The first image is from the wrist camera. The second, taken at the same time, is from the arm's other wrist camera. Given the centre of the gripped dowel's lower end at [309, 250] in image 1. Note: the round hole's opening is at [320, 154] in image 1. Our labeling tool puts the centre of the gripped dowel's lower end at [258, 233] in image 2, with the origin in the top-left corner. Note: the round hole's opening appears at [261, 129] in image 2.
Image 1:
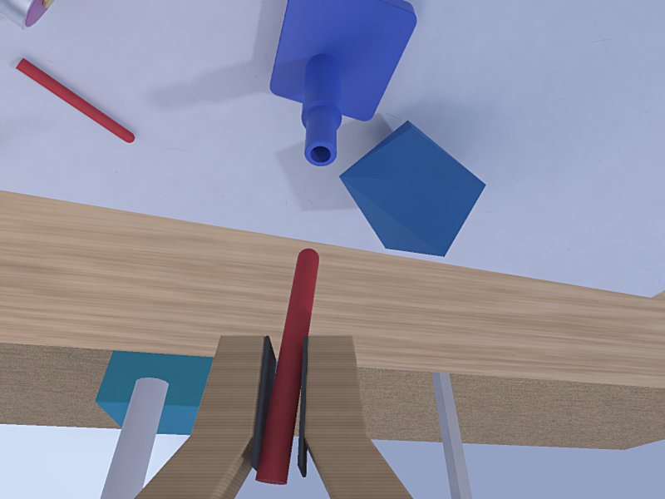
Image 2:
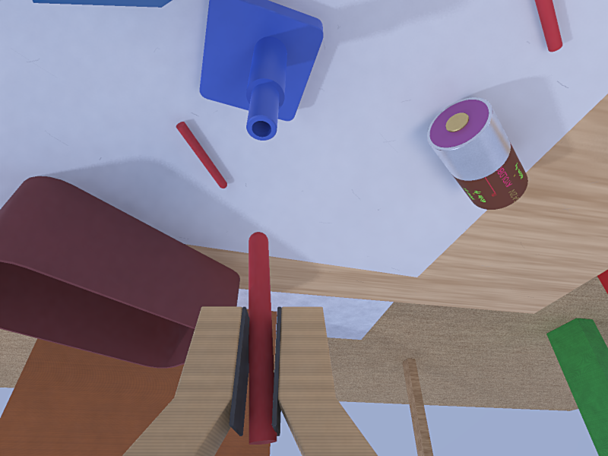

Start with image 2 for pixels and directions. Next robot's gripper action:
Swing the gripped dowel's back end 5.5° left, pivoting on its tip. Move the gripped dowel 2.5 mm left and 3.4 mm to the near side. Then slide it straight in.
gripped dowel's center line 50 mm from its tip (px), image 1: [273, 468]
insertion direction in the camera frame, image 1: [0.00, -0.79, 0.61]
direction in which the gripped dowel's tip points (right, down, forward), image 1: [0.10, -0.78, 0.61]
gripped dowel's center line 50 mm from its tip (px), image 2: [262, 430]
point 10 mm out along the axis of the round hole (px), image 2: [259, 147]
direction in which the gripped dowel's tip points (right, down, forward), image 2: [-0.10, -0.79, 0.60]
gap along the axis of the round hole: 43.7 mm
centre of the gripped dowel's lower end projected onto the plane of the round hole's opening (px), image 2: [267, 137]
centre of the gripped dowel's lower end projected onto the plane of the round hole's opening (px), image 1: [314, 145]
